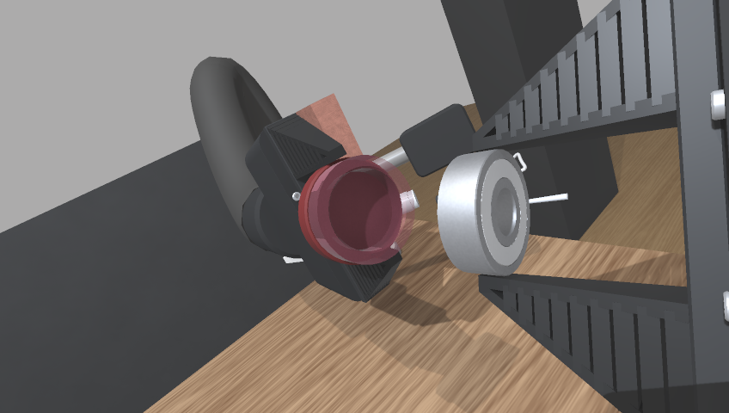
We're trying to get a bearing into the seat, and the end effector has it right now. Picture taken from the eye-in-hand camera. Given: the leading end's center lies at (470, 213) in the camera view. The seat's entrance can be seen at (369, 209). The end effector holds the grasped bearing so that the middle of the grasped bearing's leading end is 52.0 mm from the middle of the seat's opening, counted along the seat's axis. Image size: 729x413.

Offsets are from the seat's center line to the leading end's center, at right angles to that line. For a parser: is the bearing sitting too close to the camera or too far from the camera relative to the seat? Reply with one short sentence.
It is too far from the camera.
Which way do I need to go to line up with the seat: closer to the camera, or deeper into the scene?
Closer to the camera.
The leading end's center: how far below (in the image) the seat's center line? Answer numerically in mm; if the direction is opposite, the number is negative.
+3.7
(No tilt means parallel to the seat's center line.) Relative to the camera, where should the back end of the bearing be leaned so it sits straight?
Toward the camera
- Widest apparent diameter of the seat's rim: 84 px
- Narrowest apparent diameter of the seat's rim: 74 px
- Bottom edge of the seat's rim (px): (372, 251)
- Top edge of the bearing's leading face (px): (467, 154)
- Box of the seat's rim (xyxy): [330, 168, 404, 251]
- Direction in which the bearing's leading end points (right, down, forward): [-0.69, 0.04, 0.72]
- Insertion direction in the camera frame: [-0.45, 0.05, 0.89]
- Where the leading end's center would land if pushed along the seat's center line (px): (385, 216)
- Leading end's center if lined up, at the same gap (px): (450, 202)
